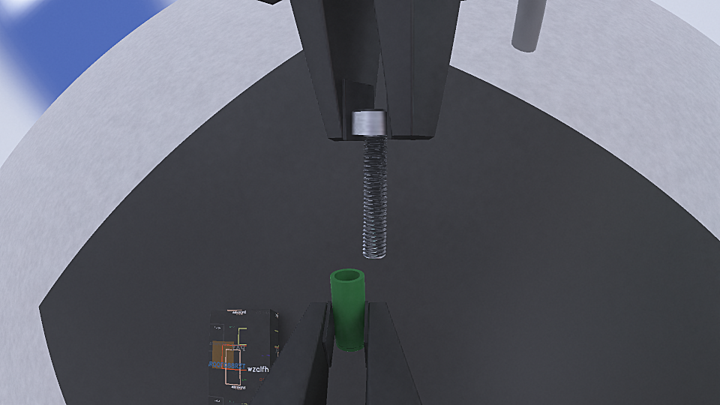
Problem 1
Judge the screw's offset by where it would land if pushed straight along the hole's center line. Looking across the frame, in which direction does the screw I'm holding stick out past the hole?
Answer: To the right.
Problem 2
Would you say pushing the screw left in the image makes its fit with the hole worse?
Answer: No
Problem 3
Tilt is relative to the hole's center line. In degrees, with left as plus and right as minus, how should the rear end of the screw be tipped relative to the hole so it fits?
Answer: +2°
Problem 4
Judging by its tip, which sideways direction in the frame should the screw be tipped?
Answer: Right
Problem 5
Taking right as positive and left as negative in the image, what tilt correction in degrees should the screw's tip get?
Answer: 2°
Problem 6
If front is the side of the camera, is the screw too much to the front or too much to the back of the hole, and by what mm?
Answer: Too much to the front, 6.7 mm.
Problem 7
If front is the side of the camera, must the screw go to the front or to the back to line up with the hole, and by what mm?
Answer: To the back, 6.7 mm.
